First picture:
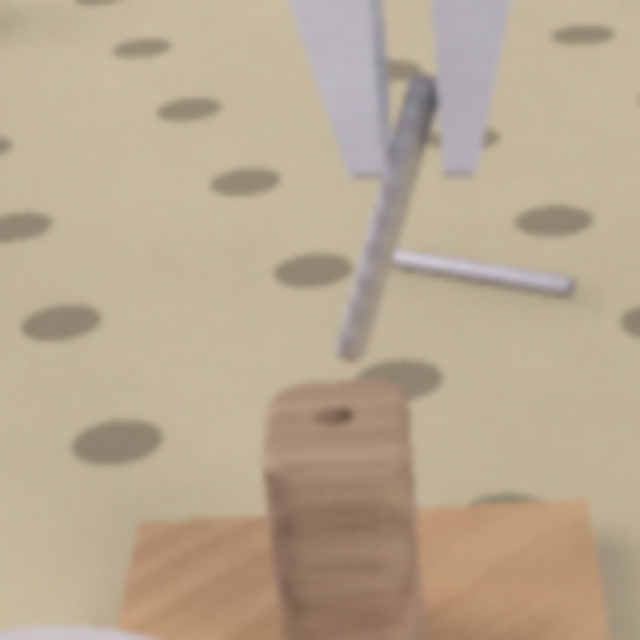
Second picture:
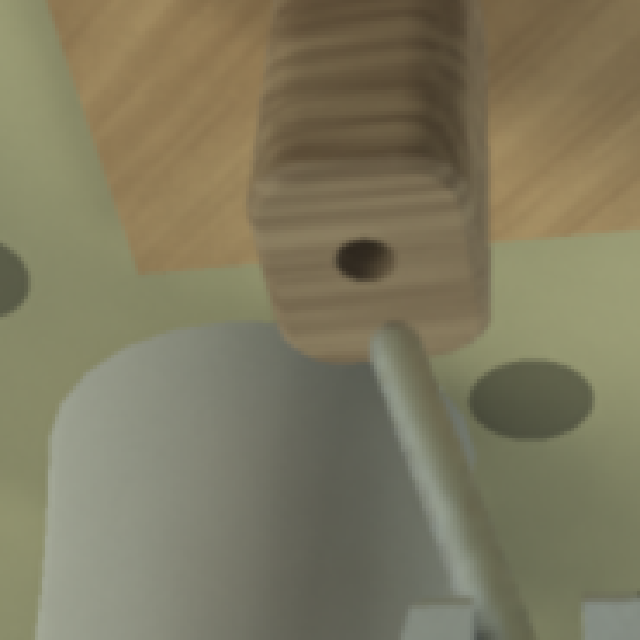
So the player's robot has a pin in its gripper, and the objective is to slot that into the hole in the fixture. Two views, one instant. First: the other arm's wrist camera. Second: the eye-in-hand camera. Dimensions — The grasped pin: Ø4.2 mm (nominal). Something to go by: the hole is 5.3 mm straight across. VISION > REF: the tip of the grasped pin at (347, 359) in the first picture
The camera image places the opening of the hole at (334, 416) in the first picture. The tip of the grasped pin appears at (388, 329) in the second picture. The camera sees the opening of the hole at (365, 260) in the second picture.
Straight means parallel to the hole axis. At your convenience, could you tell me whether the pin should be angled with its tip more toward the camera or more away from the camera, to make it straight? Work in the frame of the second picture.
Toward
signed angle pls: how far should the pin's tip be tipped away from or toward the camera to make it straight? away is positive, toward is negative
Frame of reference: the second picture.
-2°
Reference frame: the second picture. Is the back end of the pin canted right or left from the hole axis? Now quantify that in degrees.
18 degrees right
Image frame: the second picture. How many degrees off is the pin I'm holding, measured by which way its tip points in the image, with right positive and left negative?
-18°
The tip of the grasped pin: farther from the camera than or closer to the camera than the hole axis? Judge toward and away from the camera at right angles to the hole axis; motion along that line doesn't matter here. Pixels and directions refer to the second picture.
closer
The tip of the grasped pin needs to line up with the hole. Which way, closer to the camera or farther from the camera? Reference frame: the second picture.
farther
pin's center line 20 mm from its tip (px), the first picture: (386, 222)
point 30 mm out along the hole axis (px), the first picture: (315, 202)
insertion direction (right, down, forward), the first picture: [0.09, 0.88, 0.47]
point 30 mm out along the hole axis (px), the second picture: (346, 591)
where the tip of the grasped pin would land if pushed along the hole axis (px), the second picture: (391, 253)
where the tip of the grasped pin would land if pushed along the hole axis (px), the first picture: (352, 413)
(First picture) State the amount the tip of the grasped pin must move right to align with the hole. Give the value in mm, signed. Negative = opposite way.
-2.3
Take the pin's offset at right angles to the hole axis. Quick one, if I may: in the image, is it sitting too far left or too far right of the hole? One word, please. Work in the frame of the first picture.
right
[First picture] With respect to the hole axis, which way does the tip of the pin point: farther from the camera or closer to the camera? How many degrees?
3 degrees farther
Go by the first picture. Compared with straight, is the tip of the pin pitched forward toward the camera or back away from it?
The tip is pitched back away from the camera.
